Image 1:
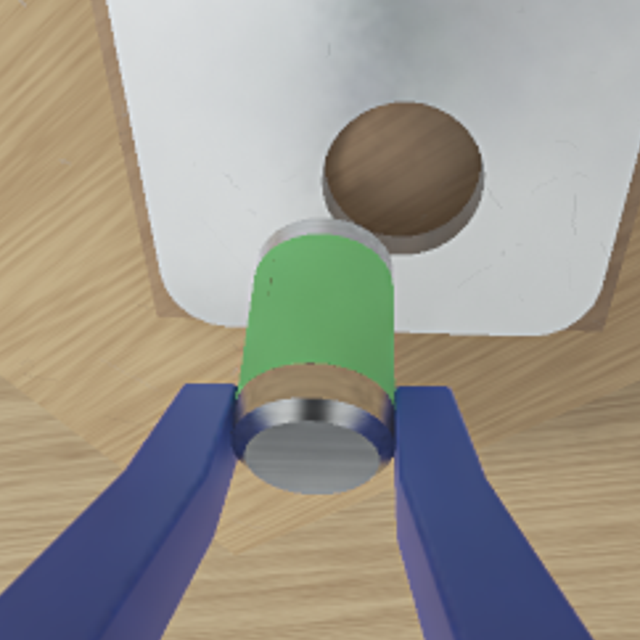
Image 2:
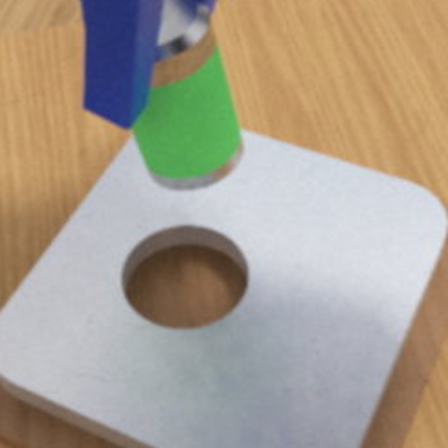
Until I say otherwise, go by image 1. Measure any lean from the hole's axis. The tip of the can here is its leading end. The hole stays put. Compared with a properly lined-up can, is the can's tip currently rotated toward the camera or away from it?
The tip is rotated 11° toward the camera.
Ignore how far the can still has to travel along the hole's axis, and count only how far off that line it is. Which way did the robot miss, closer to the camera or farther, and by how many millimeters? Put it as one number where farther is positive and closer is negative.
+2.2 mm
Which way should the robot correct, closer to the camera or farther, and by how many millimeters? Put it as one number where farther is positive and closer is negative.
-2.2 mm
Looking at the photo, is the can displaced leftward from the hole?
Yes
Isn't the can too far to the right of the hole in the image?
No
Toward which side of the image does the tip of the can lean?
Left
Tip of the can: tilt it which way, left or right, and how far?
2° to the right
